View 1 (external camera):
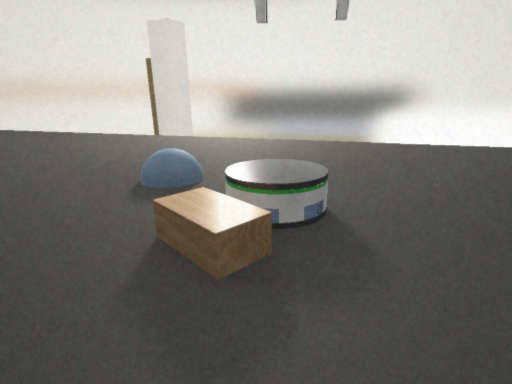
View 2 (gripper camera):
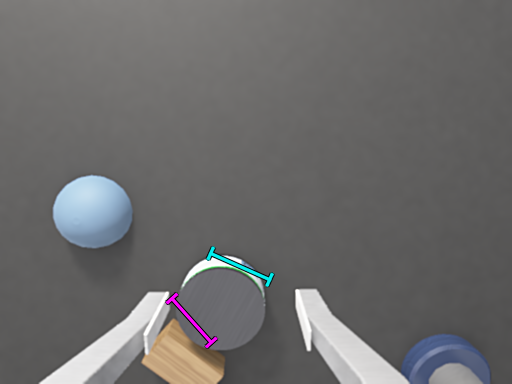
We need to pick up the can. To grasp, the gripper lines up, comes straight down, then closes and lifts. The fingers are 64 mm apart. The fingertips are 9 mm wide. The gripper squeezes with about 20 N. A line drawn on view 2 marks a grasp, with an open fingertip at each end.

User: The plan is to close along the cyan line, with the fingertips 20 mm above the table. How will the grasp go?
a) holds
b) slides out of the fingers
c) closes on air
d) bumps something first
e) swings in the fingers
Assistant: b
